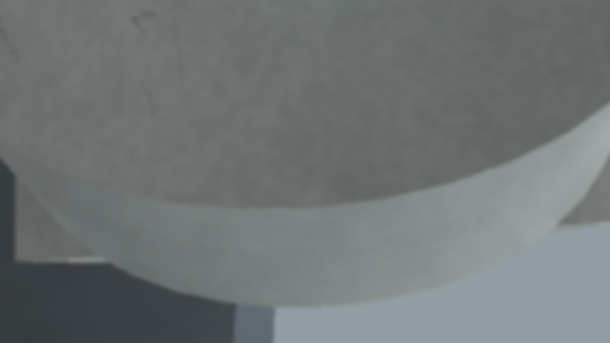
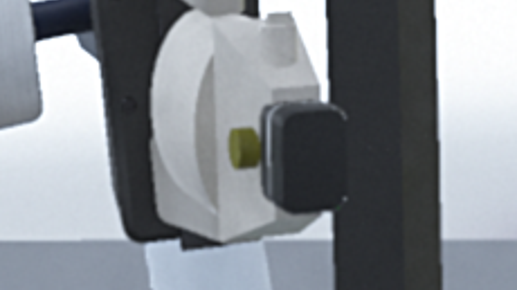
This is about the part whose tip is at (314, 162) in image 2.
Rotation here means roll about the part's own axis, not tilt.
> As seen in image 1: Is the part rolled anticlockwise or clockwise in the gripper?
anticlockwise
